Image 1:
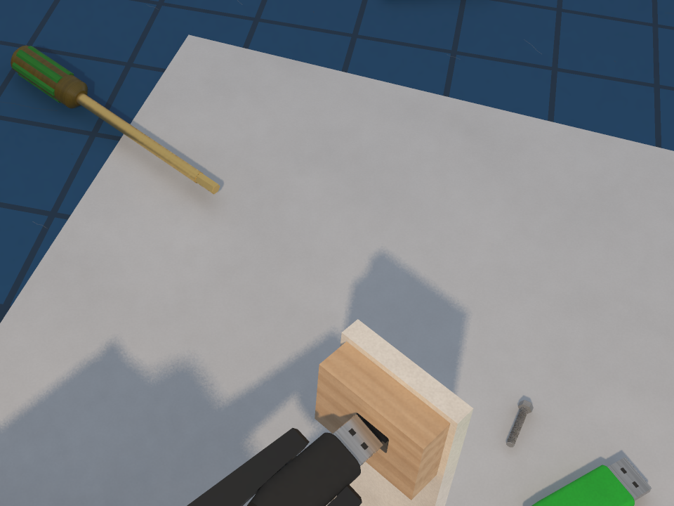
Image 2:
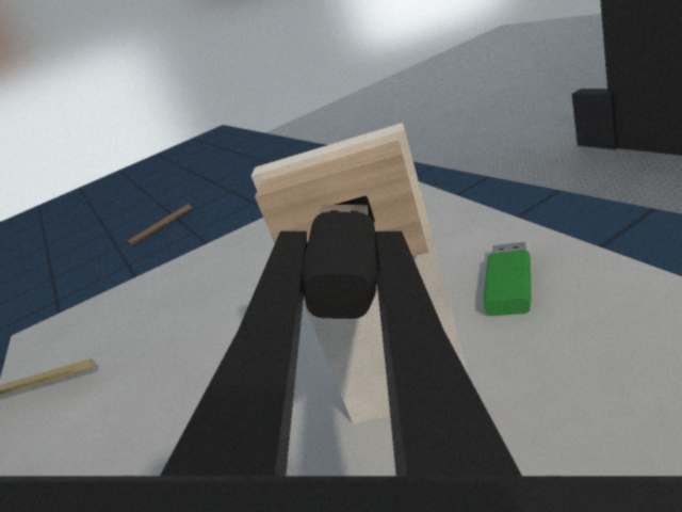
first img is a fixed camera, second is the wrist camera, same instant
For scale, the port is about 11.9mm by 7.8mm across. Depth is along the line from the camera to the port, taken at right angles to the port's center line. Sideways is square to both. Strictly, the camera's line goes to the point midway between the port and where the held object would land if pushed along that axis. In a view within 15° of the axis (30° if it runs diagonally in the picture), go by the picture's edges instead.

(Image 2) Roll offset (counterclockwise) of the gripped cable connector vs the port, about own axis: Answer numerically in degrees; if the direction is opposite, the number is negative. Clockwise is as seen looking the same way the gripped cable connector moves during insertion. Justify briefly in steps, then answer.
Across its tip, its midline runs from x=322, y=217 to x=367, y=218
Matched to the port, that would run from x=323, y=223 to x=366, y=211
So it's rolled about 17° clockwise
So: -17
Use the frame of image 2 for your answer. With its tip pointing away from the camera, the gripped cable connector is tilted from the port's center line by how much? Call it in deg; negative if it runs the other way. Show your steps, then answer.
If it were straight, the gripped cable connector would be seen about 24° from end-on
It's seen about 22° from end-on
Its back end leans 24 - 22 = 2° toward the camera, so its tip points away from the camera
So: 2
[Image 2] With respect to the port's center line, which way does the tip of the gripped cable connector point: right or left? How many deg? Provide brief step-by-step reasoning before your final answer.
Tip at x=344, y=217
30 mm back along its center line: x=339, y=275
If it were straight, that would be at x=343, y=280
The difference has a component of 3.5 px left
At about 5.07 px/mm, that's 3.5 / 5.07 = 0.7 mm
Its back end leans asin(0.7 / 30) = 1° that way, so its tip points right
So: Right, 1°
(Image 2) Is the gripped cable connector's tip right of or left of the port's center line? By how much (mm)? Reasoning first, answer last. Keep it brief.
Tip at x=344, y=217, port at x=348, y=215
Gap along the axis ≈ 1.2 mm
Pushed straight in, it lands at x=344, y=215
Its miss has a component of 3.8 px left
Scale that way ≈ 4.03 px/mm
Offset = 3.8 / 4.03 = 0.9 mm
So: Left, 0.9 mm
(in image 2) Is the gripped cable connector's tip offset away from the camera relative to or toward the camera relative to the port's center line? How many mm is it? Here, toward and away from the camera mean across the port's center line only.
Away, 0.1 mm
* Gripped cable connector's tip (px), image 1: x=365, y=433
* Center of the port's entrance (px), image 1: x=371, y=433
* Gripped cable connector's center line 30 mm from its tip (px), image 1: x=287, y=501
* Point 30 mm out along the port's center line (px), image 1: x=293, y=504
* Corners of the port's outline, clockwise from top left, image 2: x=321, y=208, x=367, y=194, x=375, y=222, x=330, y=235
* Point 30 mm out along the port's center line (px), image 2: x=347, y=276
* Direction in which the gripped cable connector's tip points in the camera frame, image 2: [0.04, -0.44, 0.90]
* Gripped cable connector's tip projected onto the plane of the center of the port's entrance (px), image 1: x=369, y=430
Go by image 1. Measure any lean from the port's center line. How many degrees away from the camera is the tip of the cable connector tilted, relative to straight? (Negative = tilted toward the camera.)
2°
